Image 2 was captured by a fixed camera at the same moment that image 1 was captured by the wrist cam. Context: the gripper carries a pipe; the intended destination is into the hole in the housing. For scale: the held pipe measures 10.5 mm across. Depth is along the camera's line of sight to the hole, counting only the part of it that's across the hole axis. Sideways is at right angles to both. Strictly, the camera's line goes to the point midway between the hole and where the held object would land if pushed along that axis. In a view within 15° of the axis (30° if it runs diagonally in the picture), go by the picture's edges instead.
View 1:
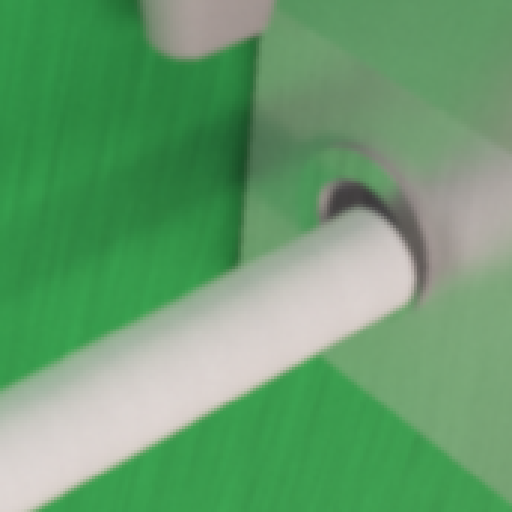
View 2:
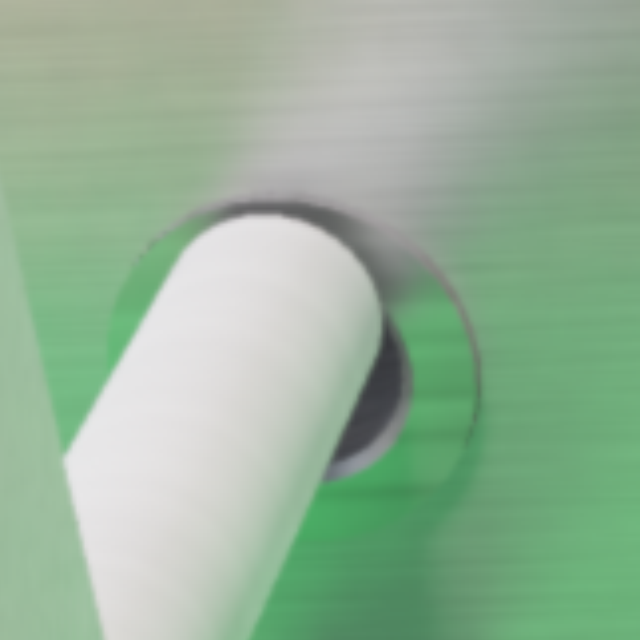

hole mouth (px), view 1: (359, 234)
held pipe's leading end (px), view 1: (374, 258)
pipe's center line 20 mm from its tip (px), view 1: (215, 343)
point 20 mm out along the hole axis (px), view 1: (204, 312)
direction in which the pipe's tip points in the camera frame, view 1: [0.82, -0.42, 0.39]
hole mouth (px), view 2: (291, 373)
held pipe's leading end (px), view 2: (274, 316)
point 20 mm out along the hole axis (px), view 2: (198, 534)
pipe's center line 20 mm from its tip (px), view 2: (191, 478)
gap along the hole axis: 1.6 mm
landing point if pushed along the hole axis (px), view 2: (280, 304)
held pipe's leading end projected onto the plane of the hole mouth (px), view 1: (386, 252)
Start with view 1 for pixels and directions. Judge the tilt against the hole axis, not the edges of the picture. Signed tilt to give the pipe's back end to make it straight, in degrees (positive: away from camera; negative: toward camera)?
-2°
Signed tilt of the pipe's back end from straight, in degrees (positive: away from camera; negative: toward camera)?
+2°
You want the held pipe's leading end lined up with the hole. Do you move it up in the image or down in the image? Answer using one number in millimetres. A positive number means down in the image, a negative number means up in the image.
-2.8
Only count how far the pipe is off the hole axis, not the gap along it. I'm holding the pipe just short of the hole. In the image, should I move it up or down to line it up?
up
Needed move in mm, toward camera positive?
-2.4 mm
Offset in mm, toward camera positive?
2.4 mm
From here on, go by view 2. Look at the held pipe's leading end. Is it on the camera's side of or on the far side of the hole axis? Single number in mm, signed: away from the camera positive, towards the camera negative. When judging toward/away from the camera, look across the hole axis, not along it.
-3.0
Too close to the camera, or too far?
Too close.
